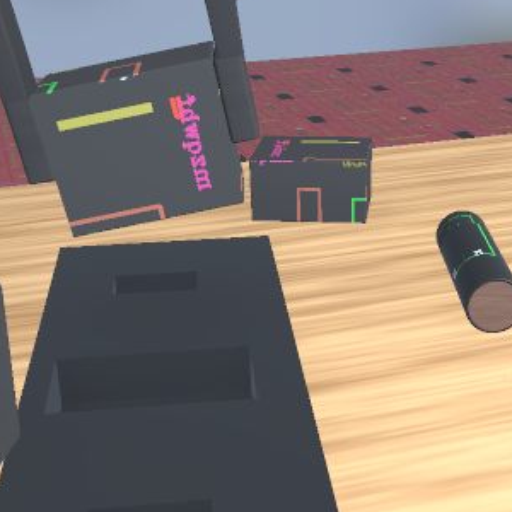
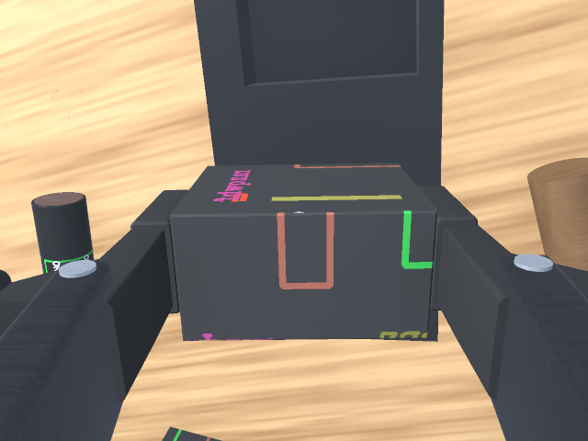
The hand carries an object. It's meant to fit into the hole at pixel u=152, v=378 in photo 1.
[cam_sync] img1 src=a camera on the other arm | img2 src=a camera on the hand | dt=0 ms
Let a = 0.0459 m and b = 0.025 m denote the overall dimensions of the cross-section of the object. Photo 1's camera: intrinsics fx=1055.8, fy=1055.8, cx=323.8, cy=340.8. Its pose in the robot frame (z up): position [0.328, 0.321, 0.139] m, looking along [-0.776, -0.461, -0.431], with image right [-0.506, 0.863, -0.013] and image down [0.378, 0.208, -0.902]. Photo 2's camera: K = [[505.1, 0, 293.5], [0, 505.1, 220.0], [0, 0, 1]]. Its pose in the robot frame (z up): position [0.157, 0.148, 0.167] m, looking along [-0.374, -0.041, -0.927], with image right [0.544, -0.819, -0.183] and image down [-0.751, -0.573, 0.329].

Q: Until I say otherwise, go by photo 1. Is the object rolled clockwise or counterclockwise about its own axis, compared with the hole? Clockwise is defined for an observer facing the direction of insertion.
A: clockwise
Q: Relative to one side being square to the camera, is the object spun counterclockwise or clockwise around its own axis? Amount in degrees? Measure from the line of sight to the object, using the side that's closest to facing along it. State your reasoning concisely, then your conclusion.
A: Across its leading end, its midline runs from (79, 222) to (244, 188)
Square to the camera, that would run from (79, 225) to (243, 185)
So it's rolled about 8° clockwise
Final answer: clockwise, 8°
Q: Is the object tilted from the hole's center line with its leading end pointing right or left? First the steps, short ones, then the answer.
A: Leading end at (161, 205)
30 mm back along its center line: (133, 97)
If it were straight, that would be at (152, 95)
The difference has a component of 19.9 px left
At about 3.88 px/mm, that's 19.9 / 3.88 = 5.1 mm
Its rear end leans asin(5.1 / 30) = 10° that way, so its leading end points right
Final answer: right
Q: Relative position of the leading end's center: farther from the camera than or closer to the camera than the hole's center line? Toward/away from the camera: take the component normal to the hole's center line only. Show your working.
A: Leading end at (161, 205), hole at (152, 378)
Gap along the axis ≈ 30.1 mm
Pushed straight in, it lands at (170, 306)
Its miss has a component of 69.6 px farther from the camera
Scale that way ≈ 1.59 px/mm
Offset = 69.6 / 1.59 = 43.8 mm
Final answer: farther
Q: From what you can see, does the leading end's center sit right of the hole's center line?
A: yes
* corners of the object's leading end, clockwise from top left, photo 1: (85, 207), (243, 175), (244, 203), (73, 238)
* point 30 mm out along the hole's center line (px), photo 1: (142, 264)
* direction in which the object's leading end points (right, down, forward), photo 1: [0.18, 0.88, 0.44]
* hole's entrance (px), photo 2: (325, 26)
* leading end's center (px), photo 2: (303, 213)
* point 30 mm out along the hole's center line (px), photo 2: (308, 23)
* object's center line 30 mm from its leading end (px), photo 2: (303, 261)
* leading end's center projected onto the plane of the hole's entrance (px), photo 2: (319, 182)
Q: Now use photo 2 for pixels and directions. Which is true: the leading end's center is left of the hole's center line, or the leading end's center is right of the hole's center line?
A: left
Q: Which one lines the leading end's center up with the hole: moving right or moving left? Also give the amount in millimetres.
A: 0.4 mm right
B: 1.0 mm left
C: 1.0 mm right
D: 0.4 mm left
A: C
